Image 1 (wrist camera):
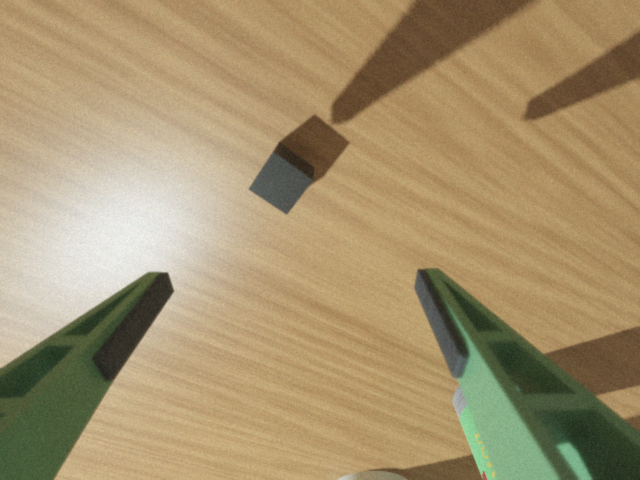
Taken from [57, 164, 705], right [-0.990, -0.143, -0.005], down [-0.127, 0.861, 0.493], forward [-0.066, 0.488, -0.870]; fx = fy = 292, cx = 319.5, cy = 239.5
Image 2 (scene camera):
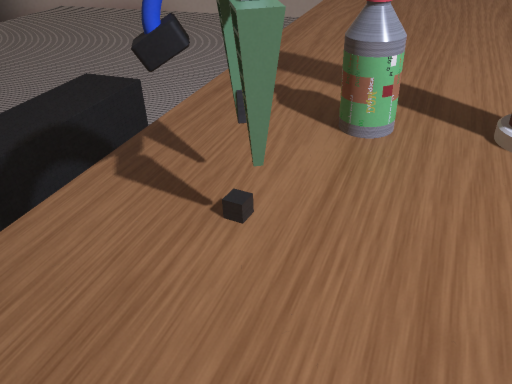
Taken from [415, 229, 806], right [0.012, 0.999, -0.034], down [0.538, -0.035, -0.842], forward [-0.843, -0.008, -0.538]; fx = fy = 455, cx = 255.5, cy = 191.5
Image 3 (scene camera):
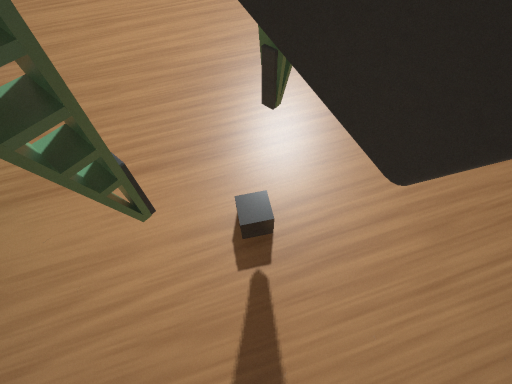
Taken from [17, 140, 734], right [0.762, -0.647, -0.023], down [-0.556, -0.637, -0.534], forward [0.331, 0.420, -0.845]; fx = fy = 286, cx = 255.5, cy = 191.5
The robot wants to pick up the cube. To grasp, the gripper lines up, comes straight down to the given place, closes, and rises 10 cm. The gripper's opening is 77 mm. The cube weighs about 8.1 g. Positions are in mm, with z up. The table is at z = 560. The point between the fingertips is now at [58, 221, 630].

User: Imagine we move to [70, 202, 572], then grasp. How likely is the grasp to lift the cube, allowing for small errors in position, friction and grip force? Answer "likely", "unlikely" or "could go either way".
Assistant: could go either way

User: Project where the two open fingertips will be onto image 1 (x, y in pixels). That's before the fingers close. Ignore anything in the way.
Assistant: [196, 166] and [365, 163]
